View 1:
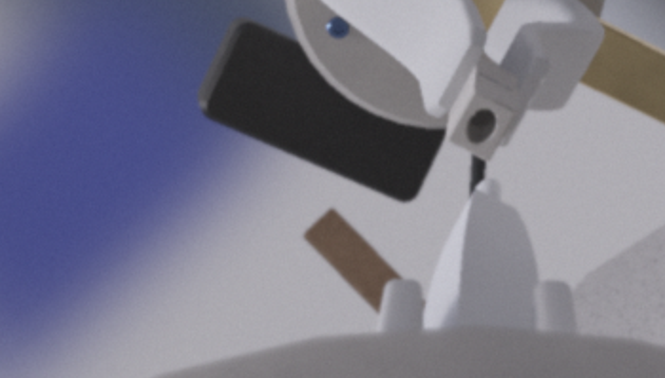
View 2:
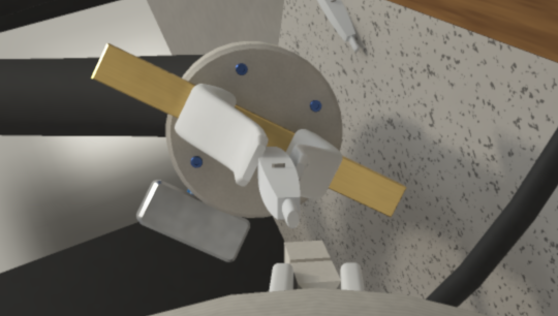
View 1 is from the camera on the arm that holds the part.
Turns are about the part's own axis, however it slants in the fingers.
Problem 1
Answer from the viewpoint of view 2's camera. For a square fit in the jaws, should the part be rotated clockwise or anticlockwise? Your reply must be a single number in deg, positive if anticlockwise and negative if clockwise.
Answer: -27
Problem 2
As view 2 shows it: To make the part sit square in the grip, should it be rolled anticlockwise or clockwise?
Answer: Clockwise
